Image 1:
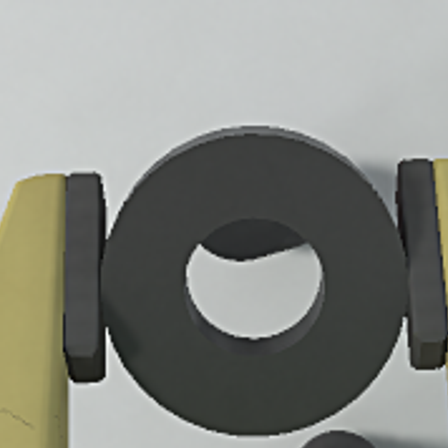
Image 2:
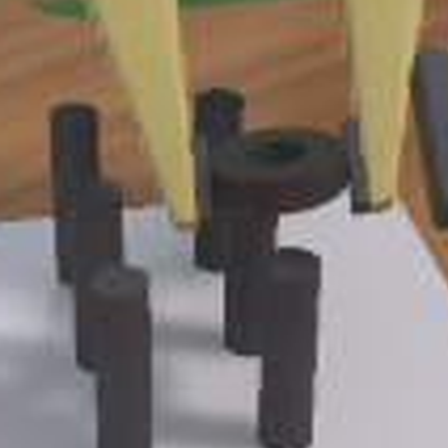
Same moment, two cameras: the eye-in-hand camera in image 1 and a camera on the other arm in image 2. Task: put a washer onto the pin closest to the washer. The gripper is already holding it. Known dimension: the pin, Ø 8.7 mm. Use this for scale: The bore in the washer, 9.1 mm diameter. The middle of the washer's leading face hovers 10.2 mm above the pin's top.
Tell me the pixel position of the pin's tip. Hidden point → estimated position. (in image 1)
(240, 202)
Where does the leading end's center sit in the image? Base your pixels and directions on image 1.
(253, 272)
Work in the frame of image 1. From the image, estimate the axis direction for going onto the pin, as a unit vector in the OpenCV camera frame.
[0.10, -0.06, 0.99]
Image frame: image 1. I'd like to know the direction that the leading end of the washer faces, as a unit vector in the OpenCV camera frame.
[-0.01, -0.19, 0.98]
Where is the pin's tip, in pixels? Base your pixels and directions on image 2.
(292, 262)
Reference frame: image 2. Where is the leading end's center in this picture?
(279, 188)
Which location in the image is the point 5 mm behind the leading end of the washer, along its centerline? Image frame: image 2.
(276, 157)
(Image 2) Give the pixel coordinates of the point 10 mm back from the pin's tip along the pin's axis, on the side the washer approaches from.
(294, 206)
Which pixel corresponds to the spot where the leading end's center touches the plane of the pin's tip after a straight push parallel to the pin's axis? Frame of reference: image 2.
(277, 244)
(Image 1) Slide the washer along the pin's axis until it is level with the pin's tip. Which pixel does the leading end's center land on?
(268, 267)
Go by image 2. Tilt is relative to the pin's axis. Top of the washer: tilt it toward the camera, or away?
Toward
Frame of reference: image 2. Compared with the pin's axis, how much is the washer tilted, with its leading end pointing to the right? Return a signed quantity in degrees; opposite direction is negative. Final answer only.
7
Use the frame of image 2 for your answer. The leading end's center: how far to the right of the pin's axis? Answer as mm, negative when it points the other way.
-2.3
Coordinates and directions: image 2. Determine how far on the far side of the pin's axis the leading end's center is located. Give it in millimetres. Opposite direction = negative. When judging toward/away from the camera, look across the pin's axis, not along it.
4.6
